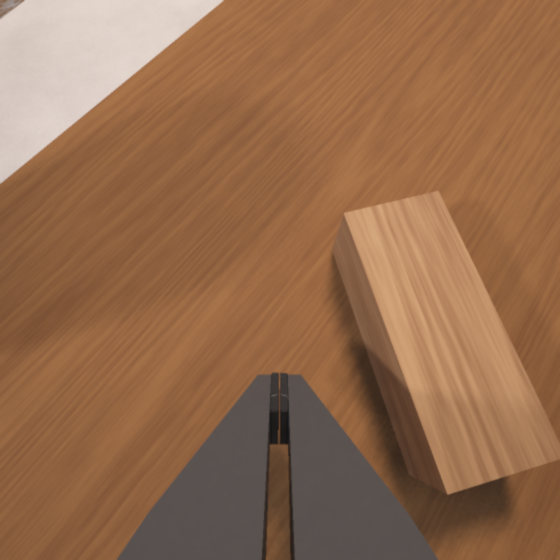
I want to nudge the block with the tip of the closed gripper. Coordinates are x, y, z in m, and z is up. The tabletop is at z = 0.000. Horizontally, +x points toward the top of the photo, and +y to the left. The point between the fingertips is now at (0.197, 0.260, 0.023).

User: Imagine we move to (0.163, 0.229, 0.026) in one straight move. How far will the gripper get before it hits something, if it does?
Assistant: All the way

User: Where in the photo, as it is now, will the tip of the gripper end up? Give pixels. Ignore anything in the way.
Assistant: (405, 531)

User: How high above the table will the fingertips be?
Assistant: 0.026 m

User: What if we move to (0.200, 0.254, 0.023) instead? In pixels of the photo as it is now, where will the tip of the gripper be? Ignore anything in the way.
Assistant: (302, 375)

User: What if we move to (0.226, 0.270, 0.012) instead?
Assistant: (252, 302)
